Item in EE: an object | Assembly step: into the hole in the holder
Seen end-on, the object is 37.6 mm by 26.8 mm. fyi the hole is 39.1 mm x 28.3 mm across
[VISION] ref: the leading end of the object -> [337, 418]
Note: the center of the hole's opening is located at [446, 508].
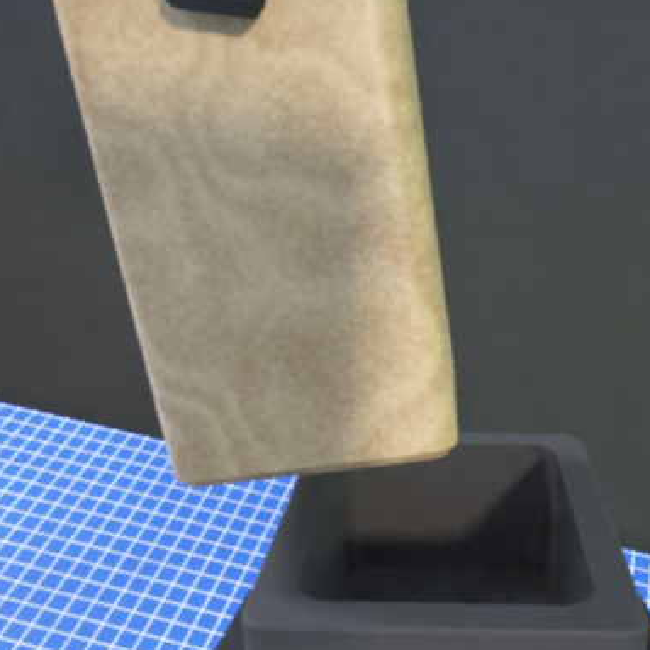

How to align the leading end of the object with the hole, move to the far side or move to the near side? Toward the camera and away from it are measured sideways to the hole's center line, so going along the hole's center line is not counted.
Near side
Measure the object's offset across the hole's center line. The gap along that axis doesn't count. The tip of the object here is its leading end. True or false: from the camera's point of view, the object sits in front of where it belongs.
False
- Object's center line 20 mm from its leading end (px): [304, 235]
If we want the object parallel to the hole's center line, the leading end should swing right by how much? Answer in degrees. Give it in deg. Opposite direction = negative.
-7.9
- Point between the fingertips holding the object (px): [283, 28]
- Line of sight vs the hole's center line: 63.5°
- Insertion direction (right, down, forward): [-0.01, 0.91, 0.40]
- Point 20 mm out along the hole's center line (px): [449, 334]
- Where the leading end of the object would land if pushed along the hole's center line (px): [340, 494]
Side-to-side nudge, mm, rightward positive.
12.2 mm
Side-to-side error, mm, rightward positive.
-12.2 mm
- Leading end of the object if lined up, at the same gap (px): [447, 430]
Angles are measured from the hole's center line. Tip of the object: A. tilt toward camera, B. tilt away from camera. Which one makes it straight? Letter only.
B
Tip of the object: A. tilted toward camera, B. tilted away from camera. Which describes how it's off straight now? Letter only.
A
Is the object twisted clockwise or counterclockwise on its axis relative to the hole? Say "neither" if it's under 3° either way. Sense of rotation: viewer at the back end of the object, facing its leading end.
neither
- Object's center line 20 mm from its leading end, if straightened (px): [330, 235]
